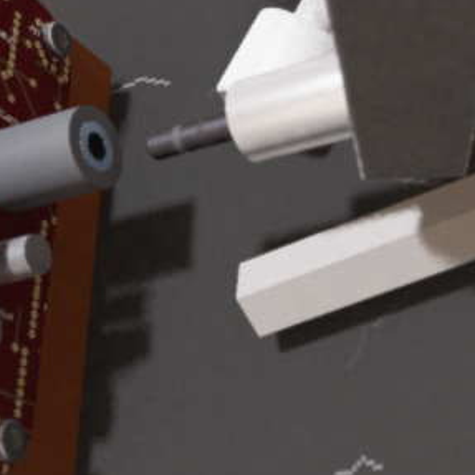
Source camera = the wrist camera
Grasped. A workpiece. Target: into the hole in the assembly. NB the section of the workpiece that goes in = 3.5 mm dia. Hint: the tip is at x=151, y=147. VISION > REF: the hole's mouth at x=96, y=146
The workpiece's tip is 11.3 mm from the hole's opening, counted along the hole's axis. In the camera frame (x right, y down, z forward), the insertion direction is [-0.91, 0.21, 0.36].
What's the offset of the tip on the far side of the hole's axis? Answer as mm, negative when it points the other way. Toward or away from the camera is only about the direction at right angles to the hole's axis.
-5

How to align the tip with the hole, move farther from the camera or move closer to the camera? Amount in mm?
5 mm farther

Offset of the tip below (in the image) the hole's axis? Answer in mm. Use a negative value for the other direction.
+2

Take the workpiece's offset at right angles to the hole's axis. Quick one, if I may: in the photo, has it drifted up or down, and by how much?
Down, 2 mm

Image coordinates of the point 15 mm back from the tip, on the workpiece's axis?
x=255, y=119

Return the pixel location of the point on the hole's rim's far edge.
x=104, y=144

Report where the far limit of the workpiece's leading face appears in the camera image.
x=156, y=146

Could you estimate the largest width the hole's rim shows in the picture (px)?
30

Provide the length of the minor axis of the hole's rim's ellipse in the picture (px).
17

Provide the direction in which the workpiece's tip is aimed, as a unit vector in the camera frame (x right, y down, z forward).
[-0.91, 0.21, 0.36]

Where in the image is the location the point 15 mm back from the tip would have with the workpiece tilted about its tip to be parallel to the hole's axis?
x=255, y=119

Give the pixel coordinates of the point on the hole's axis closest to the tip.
x=168, y=126

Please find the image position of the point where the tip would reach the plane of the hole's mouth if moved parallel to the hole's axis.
x=78, y=168
